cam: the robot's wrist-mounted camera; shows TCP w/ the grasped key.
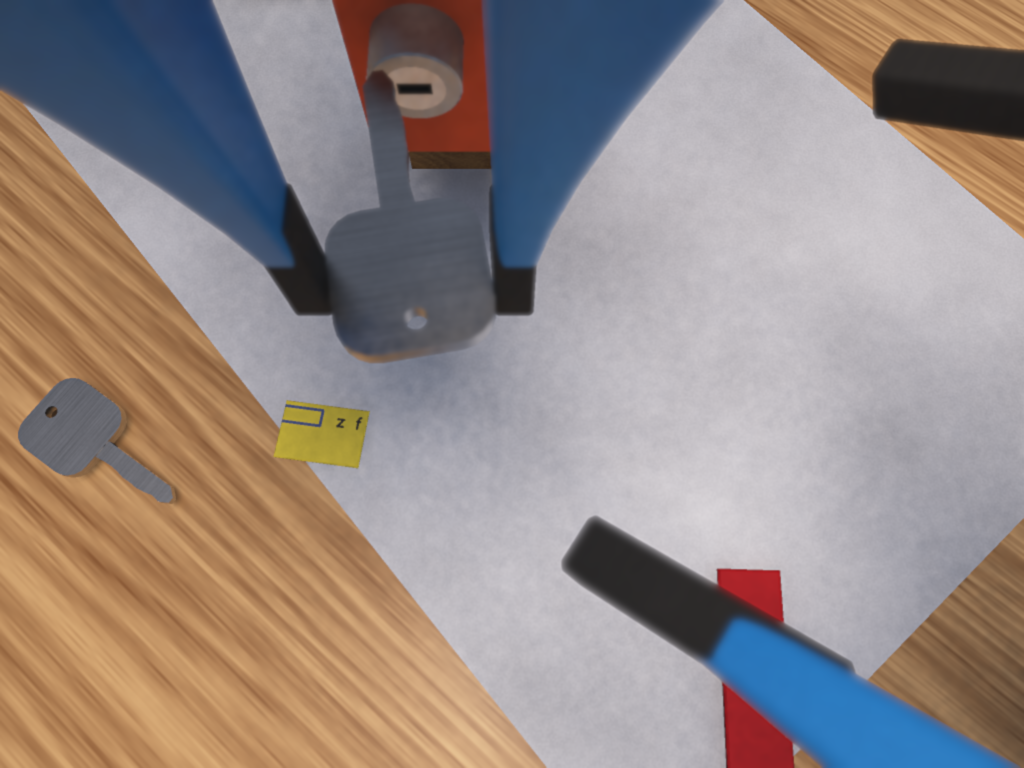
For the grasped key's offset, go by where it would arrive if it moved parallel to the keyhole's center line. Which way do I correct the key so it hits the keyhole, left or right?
right
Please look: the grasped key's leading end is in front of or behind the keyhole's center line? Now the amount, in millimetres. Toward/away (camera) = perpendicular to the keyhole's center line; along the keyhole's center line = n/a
In front, 5.3 mm
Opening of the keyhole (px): (414, 88)
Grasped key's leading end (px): (378, 75)
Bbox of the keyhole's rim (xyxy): [396, 83, 432, 94]
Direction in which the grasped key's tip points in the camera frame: [-0.18, -0.94, 0.29]
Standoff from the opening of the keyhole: 2.2 mm
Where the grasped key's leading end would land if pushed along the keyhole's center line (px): (379, 65)
